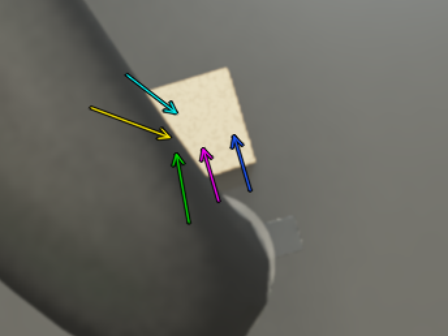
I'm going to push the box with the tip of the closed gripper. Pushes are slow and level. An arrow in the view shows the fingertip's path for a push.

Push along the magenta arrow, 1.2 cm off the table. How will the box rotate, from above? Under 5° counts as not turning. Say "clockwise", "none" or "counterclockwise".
none
